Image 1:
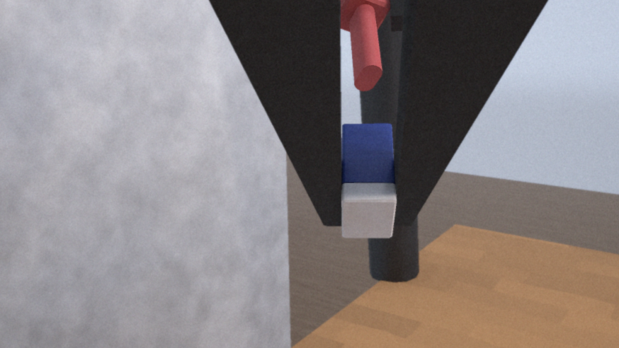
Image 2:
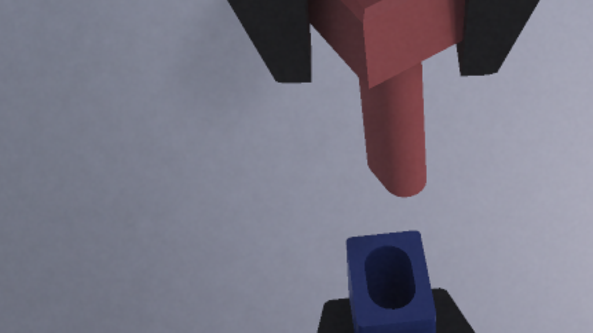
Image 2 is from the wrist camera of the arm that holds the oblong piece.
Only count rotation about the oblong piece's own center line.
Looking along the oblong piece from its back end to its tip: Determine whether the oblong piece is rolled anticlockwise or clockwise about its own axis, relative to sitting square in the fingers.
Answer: Anticlockwise
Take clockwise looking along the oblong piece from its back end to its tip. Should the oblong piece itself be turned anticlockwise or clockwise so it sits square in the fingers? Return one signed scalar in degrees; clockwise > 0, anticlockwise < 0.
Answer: +30
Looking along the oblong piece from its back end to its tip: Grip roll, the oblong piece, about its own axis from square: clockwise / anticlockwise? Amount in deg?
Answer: Anticlockwise, 30°
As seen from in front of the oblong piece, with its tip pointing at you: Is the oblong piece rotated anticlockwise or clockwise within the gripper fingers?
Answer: Clockwise
